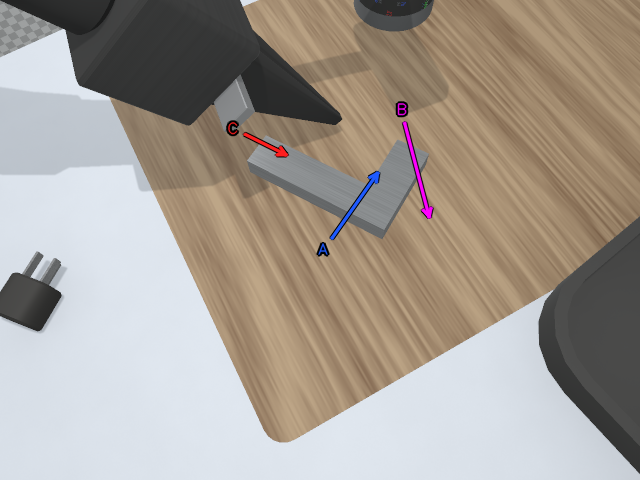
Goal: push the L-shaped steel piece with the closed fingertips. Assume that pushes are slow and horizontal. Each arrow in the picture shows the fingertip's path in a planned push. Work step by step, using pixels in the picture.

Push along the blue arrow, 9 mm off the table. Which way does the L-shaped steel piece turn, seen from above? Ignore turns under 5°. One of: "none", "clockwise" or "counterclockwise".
Center of mass: (344, 182)
Path: (331, 238) to (377, 173)
Looking along the push, its line passes 16 mm right of the center of mass.
Pushing on the right turns it counterclockwise.
Answer: counterclockwise
